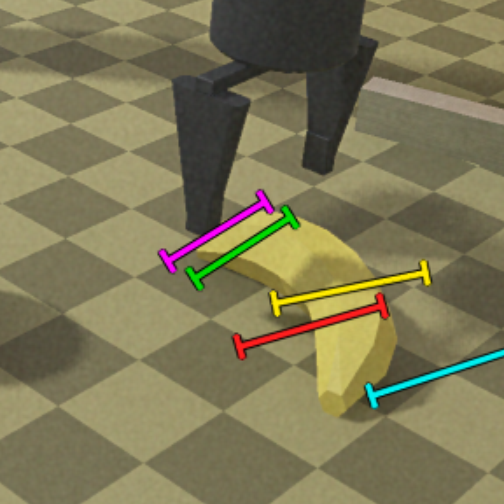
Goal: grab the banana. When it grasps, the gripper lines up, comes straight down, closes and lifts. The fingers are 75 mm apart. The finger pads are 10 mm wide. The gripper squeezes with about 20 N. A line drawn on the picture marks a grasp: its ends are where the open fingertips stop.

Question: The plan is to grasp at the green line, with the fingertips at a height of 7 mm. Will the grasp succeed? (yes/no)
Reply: yes
